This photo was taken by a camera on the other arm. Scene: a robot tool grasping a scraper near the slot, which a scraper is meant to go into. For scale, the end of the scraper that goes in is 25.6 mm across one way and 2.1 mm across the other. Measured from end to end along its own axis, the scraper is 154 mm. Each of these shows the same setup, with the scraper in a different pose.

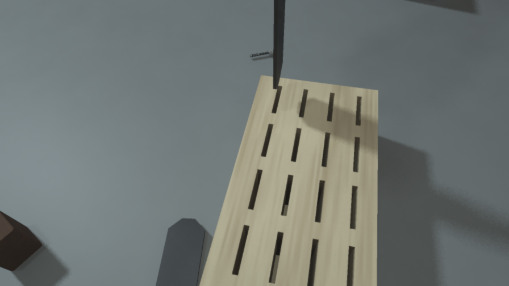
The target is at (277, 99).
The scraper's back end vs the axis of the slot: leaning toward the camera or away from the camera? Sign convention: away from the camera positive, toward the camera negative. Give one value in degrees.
0

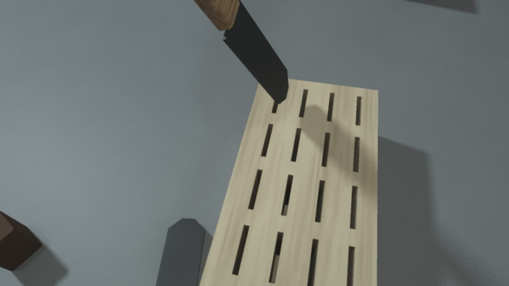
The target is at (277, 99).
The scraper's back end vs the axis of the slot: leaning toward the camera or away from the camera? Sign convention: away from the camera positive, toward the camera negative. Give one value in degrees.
-12

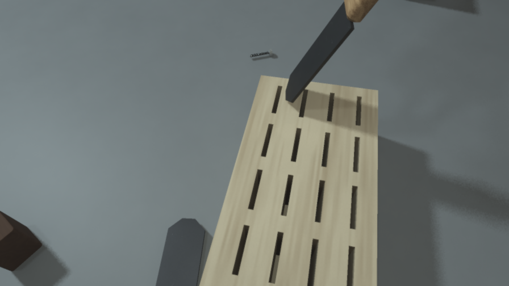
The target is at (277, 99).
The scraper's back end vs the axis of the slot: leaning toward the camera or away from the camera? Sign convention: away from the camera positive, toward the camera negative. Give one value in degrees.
0

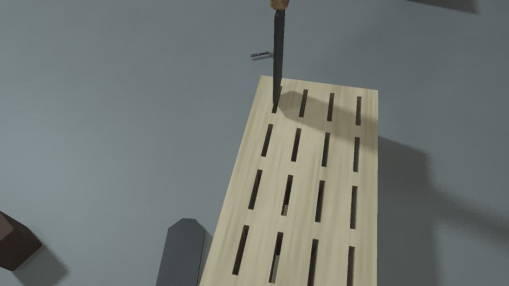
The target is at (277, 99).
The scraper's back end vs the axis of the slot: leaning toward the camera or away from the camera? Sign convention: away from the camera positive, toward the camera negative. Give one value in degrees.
0

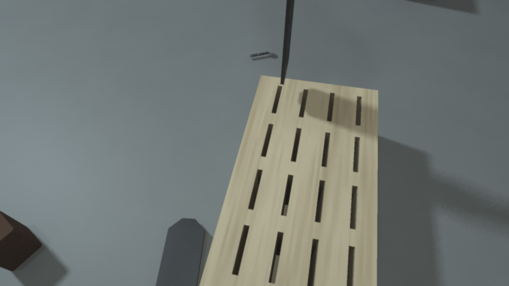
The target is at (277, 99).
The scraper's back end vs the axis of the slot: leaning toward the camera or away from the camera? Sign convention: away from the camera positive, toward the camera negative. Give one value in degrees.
+2
